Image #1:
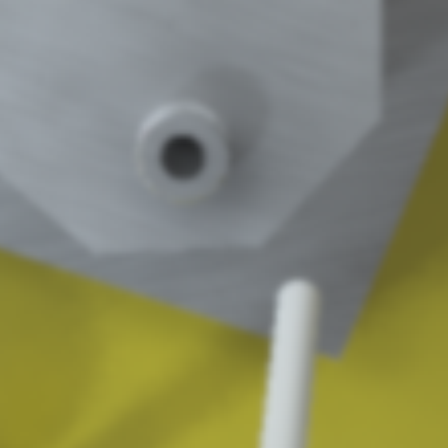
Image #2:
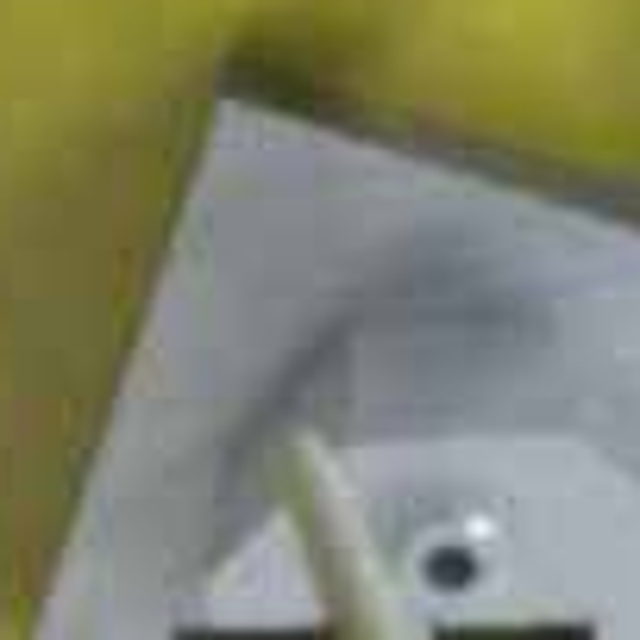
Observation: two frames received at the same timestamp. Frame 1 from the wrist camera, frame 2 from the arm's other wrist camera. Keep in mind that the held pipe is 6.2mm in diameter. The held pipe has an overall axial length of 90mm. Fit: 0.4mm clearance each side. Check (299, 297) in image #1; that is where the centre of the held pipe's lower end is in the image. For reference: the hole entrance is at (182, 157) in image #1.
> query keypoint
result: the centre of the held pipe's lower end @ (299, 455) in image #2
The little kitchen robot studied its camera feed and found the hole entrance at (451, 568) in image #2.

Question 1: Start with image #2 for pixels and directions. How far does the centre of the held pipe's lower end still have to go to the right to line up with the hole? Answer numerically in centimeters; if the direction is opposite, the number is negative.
+1.70
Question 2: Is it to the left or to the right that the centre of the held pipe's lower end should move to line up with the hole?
Right
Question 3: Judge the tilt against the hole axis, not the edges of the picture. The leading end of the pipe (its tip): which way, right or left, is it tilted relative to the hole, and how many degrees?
Left, 6°
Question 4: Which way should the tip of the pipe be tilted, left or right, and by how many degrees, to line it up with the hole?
Right, 6 degrees
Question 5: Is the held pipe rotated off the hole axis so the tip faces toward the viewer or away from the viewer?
Away
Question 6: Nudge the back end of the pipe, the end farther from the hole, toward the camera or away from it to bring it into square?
Away from it
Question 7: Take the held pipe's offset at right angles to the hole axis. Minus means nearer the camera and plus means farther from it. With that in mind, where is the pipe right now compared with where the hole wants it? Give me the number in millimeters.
-19.6 mm
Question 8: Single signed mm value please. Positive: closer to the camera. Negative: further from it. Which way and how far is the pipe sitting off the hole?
19.6
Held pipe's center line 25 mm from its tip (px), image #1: (287, 418)
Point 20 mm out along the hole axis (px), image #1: (179, 201)
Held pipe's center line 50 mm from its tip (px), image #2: (342, 569)
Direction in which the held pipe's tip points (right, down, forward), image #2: [-0.11, -0.23, 0.97]
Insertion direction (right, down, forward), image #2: [-0.01, -0.56, 0.83]
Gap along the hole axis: 0.55 cm
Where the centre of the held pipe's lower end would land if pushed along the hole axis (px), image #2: (299, 429)
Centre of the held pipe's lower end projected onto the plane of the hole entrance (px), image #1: (298, 283)
